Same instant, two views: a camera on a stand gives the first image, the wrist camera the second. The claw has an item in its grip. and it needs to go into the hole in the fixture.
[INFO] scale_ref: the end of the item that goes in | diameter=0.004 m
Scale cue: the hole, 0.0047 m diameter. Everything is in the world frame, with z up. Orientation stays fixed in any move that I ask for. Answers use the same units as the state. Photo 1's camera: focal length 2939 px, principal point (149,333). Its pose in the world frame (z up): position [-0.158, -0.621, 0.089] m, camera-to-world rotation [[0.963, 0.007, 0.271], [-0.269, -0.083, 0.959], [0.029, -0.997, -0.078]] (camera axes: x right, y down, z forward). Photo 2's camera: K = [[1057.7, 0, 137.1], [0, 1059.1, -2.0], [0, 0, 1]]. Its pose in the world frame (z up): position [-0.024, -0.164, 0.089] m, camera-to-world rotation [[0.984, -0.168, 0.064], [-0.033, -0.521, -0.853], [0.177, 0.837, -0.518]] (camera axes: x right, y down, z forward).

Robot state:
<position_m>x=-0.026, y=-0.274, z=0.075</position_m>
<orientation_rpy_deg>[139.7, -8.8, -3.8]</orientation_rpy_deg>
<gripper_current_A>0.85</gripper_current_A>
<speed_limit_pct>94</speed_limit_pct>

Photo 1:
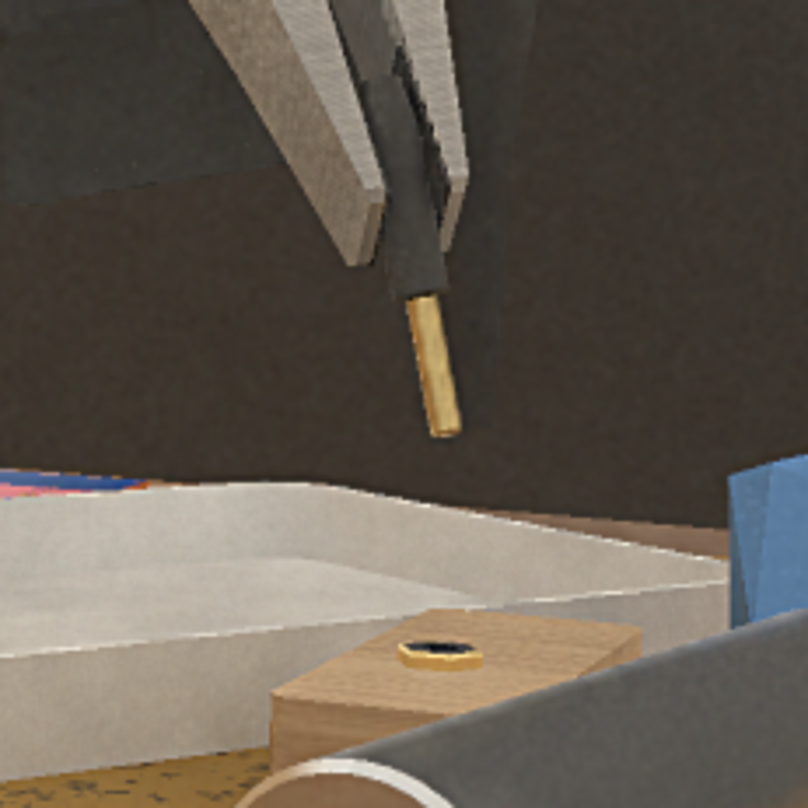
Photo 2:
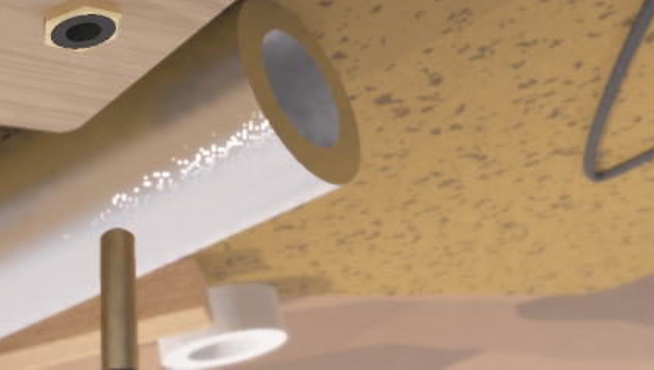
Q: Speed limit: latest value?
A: 94%
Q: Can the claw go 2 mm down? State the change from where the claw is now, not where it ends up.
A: x=0.000, y=0.000, z=-0.002
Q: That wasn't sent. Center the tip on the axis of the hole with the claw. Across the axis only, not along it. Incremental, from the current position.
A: x=0.000, y=0.000, z=0.000
